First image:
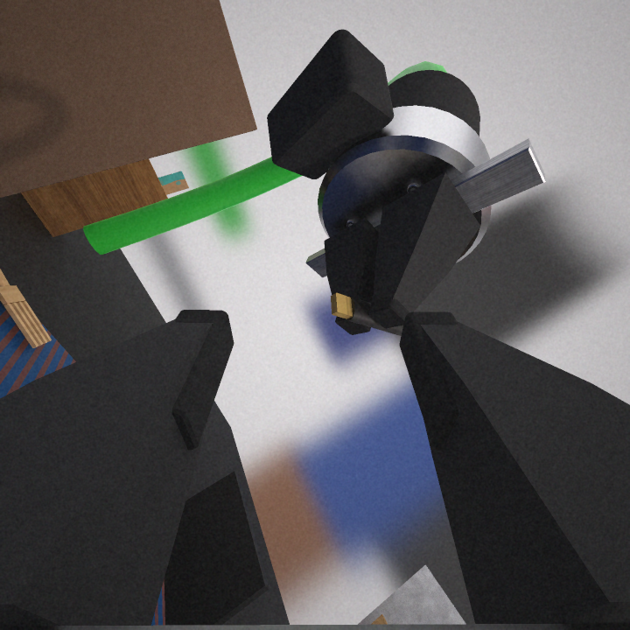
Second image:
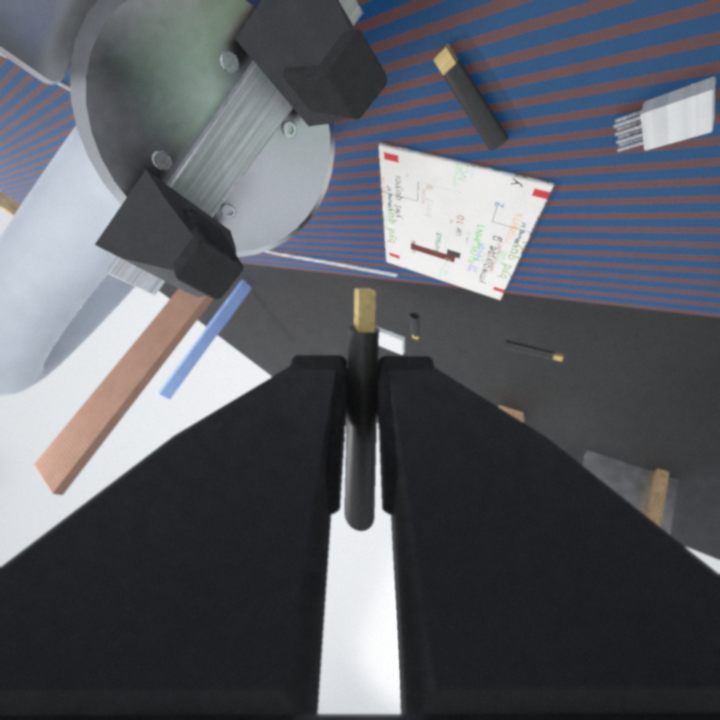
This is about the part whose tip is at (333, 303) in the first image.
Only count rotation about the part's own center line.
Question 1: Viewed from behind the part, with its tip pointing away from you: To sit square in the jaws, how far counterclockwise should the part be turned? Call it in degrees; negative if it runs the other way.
7

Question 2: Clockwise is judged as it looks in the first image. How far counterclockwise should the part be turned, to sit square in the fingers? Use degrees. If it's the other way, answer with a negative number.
-7

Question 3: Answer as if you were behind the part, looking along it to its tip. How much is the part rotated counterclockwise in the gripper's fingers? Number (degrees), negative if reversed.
-7

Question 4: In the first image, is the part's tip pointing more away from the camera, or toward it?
toward
